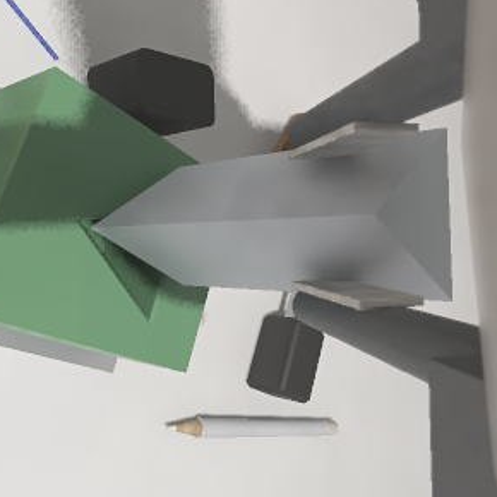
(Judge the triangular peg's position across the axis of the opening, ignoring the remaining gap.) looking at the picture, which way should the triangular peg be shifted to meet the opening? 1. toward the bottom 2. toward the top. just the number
1
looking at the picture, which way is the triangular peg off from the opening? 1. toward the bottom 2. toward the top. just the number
2
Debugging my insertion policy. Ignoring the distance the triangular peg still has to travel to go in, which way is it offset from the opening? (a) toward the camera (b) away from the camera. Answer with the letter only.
b
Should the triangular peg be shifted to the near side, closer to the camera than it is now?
Yes
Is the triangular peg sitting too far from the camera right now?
Yes
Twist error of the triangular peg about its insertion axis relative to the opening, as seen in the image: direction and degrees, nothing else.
counterclockwise 23°
